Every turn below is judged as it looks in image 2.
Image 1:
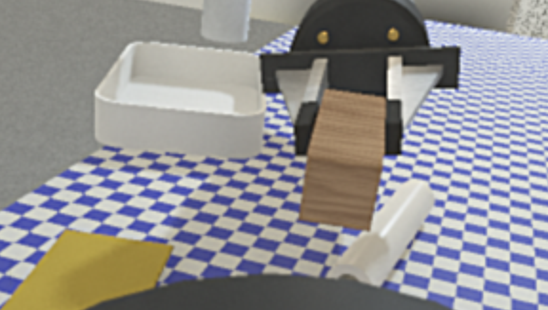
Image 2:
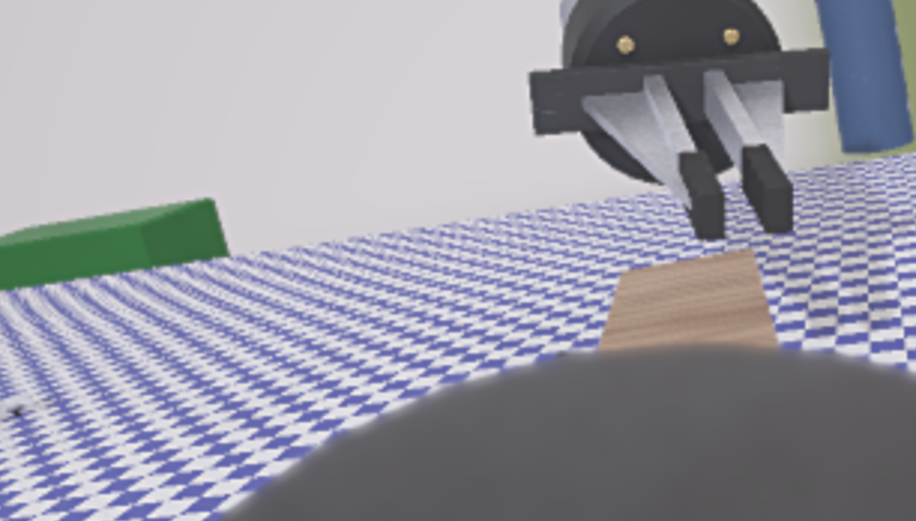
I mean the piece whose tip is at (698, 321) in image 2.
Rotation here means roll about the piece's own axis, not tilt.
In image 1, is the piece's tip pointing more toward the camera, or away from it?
Toward
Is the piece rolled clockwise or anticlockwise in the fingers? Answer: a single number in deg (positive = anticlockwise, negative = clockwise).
10
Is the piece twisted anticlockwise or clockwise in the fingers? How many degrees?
10° anticlockwise
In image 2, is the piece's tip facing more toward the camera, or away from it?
Away
